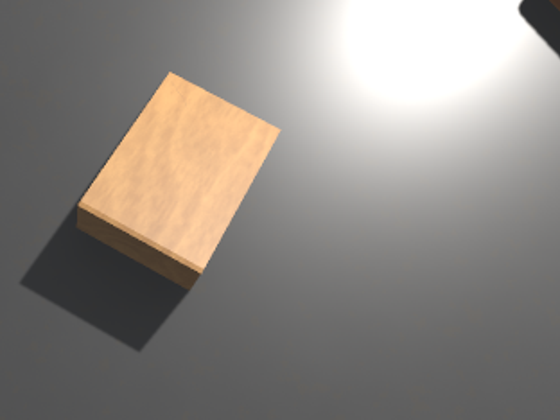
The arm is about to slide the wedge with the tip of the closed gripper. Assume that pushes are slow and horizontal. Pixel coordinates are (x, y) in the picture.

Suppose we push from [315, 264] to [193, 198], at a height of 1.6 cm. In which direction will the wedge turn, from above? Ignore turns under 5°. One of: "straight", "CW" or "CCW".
straight
